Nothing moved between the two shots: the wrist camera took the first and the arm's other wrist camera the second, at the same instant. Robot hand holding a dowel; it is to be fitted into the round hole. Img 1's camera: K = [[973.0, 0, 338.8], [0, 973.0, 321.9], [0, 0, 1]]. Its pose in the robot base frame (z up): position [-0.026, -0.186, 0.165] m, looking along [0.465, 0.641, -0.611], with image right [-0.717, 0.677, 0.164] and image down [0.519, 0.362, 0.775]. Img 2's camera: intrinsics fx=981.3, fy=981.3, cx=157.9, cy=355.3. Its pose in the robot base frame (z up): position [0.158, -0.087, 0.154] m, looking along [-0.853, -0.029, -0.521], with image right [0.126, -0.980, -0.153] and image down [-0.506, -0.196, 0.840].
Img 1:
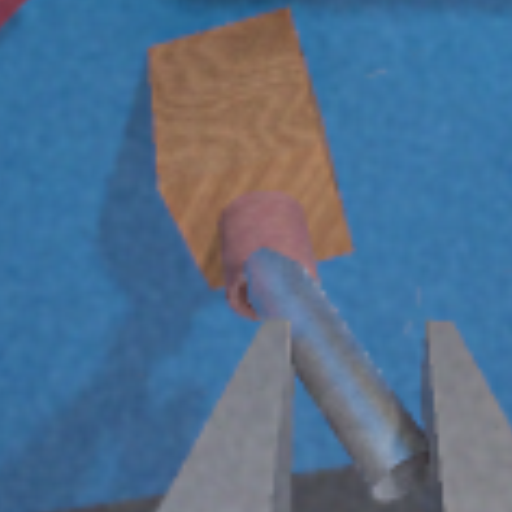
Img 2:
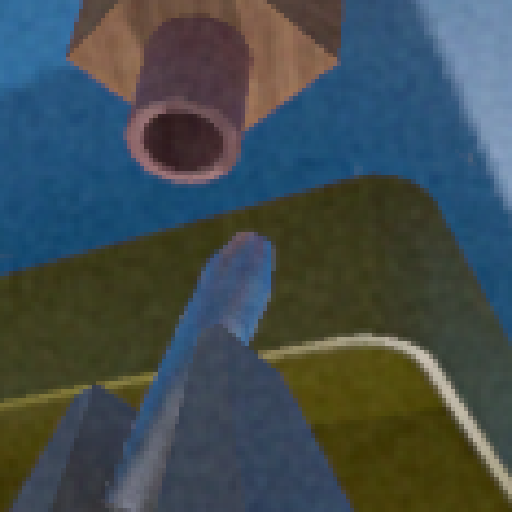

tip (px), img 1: [260, 260]
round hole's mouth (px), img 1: [273, 293]
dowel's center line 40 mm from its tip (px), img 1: [394, 457]
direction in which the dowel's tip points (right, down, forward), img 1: [-0.49, -0.69, 0.54]
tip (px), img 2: [254, 242]
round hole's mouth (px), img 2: [182, 144]
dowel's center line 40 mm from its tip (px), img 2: [141, 495]
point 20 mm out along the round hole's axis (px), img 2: [160, 258]
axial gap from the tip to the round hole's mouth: 7 mm
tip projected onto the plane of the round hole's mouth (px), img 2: [259, 207]
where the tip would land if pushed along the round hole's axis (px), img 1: [255, 230]

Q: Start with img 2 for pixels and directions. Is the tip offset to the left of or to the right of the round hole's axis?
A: right

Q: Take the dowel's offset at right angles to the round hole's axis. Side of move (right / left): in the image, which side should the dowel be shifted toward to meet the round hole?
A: Left

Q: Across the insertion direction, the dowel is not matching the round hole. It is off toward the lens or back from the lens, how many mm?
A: Back from the lens, 11 mm.

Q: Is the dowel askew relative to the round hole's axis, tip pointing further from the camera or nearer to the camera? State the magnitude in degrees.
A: nearer, 14°

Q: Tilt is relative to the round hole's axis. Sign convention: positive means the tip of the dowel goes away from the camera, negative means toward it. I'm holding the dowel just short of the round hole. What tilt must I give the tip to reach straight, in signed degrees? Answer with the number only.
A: 14

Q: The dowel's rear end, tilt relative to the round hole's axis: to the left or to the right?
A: left

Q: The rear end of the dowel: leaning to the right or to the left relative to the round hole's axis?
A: left
